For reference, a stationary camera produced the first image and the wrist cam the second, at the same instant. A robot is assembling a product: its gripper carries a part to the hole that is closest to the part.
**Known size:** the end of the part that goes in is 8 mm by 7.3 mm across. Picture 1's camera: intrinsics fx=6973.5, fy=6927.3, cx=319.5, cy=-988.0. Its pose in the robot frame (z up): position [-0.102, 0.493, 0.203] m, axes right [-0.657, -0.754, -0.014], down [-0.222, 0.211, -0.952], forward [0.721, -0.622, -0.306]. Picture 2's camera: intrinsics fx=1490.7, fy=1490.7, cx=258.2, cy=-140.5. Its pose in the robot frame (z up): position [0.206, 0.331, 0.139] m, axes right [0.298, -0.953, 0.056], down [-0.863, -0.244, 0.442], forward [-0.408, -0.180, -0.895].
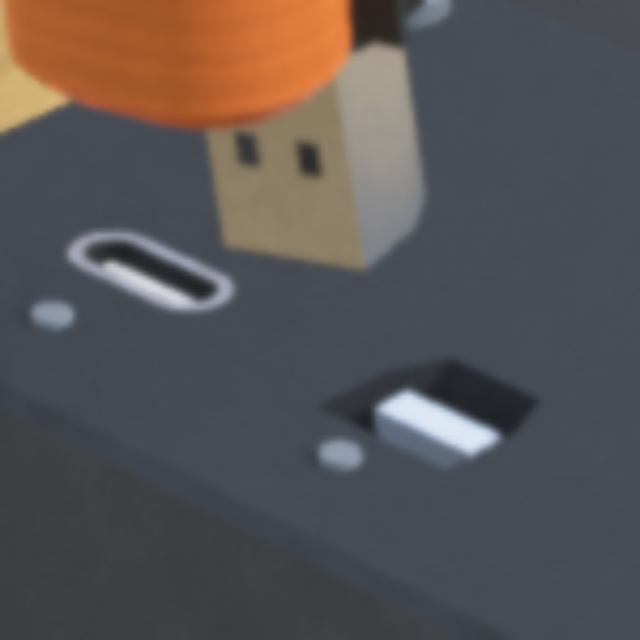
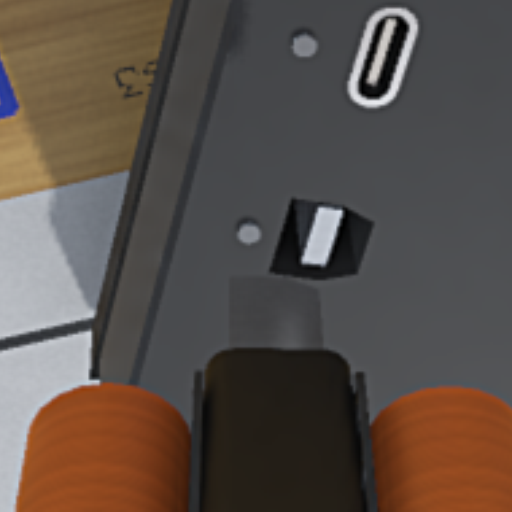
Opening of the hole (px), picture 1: [438, 408]
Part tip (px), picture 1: [336, 228]
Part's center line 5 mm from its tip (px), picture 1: [322, 133]
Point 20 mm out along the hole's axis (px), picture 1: [435, 37]
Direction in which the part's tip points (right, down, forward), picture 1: [0.14, 0.95, 0.28]
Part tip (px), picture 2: [273, 315]
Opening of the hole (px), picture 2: [322, 242]
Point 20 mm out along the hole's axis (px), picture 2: [347, 414]
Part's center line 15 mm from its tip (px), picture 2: [277, 443]
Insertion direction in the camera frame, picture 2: [-0.06, -0.44, 0.90]
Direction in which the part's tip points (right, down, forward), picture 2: [-0.01, -0.33, 0.94]
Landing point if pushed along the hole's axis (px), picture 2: [265, 223]
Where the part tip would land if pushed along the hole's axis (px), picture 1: [339, 441]
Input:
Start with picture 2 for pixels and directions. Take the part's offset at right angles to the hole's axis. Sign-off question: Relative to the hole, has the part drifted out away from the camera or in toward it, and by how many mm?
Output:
In toward the camera, 3.0 mm
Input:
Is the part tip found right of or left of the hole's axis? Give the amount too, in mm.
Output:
Left, 5.0 mm
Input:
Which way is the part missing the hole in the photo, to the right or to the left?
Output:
It's missing it to the left.
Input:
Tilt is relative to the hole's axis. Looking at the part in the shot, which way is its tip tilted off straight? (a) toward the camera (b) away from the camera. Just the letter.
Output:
b
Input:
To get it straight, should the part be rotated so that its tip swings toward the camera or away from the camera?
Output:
Toward the camera
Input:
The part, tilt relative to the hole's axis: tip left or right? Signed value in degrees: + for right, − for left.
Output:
2
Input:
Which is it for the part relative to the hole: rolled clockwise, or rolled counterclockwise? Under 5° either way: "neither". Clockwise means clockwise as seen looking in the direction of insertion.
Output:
Counterclockwise
